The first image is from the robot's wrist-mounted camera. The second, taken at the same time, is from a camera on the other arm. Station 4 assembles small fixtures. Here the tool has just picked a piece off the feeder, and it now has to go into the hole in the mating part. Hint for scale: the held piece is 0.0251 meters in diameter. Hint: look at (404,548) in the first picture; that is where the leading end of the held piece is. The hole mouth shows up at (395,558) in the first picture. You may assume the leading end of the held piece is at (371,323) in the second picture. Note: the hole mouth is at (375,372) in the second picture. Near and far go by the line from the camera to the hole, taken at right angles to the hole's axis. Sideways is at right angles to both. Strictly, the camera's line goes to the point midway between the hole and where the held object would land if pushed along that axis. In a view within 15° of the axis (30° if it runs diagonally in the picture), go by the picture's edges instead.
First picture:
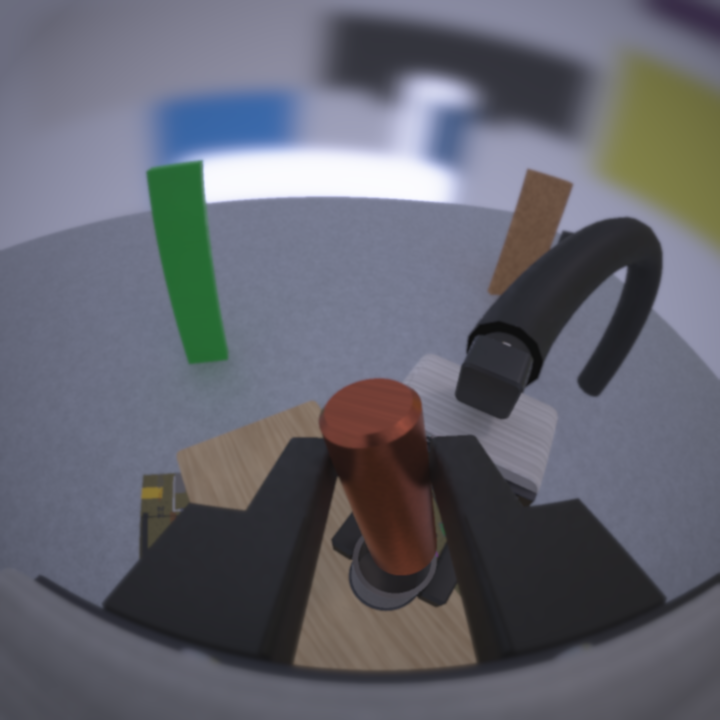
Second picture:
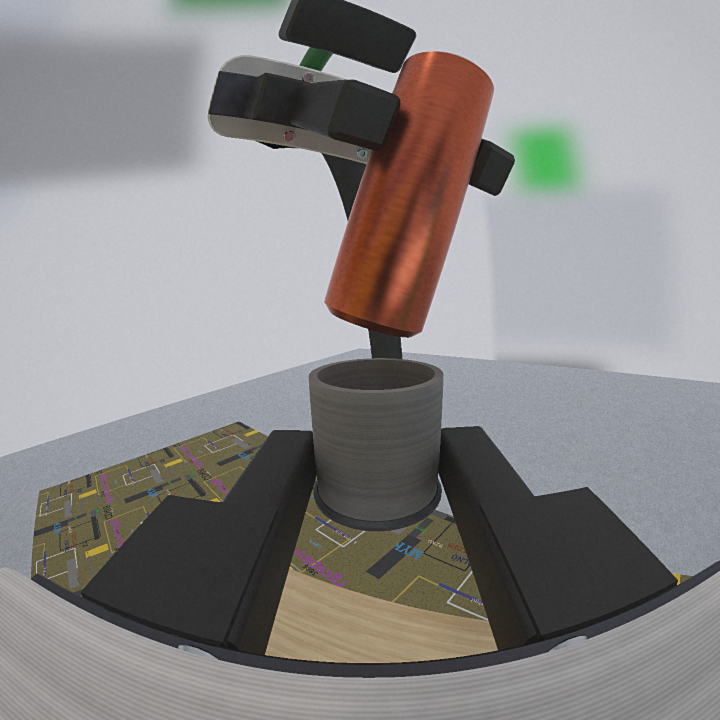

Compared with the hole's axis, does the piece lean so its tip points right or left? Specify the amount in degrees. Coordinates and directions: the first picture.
18° right

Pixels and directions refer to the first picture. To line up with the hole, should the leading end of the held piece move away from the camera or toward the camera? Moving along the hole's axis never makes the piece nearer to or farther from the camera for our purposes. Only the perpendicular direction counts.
toward

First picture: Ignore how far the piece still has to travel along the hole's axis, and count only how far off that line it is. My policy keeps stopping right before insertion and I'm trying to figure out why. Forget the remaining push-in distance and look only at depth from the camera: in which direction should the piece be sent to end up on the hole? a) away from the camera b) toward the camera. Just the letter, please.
b
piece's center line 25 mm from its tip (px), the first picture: (395,513)
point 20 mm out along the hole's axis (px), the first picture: (402,545)
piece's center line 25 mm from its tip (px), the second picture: (401,226)
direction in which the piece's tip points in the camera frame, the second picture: [-0.29, 0.93, 0.24]
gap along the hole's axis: 13.0 mm
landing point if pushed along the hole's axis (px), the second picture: (372,374)
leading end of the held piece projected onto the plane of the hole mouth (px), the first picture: (399,556)

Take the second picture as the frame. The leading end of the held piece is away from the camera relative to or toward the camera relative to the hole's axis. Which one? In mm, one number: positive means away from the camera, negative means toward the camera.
-1.8

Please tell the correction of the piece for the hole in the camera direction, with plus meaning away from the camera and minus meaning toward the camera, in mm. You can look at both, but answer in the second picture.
+1.8 mm
